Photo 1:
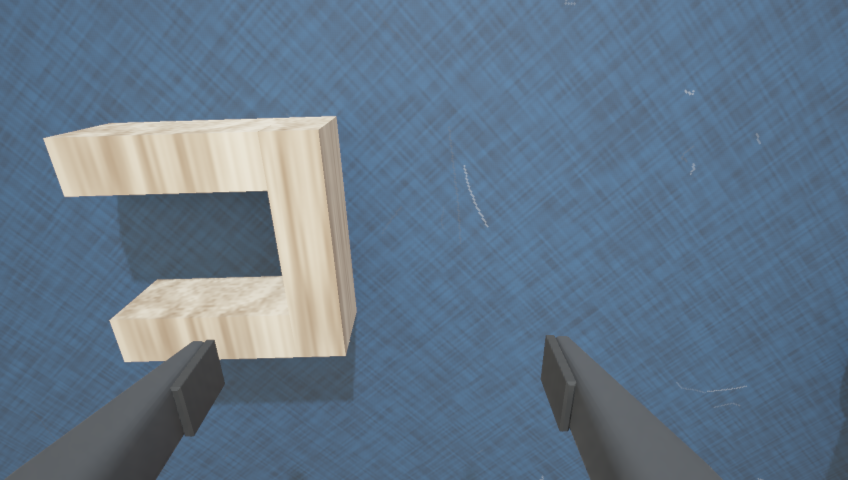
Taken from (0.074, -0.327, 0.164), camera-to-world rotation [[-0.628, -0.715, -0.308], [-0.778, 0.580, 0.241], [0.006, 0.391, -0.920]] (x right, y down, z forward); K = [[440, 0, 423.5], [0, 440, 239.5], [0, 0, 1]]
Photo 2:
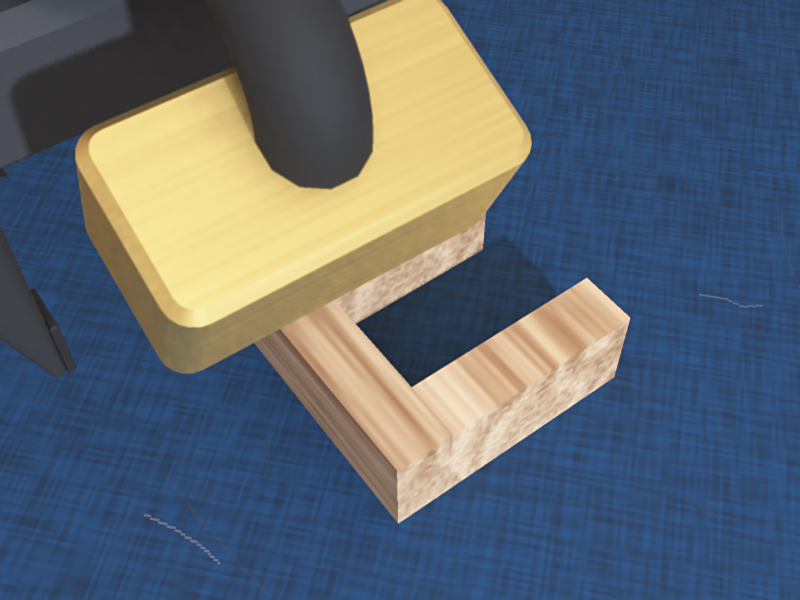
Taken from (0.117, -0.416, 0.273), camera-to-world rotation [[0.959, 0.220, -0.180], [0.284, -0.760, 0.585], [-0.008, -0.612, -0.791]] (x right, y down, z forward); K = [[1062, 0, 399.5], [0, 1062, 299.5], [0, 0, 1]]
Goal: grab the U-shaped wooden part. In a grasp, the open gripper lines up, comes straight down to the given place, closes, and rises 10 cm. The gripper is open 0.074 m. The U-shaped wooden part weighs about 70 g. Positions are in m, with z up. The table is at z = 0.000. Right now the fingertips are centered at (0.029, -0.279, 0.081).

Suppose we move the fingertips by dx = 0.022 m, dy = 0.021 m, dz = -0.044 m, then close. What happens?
The fingers miss it, and close on air.

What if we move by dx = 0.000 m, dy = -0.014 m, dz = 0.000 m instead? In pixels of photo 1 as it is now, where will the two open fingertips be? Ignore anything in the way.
(262, 328) and (595, 324)

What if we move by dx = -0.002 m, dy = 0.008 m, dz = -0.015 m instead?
(230, 345) and (505, 341)
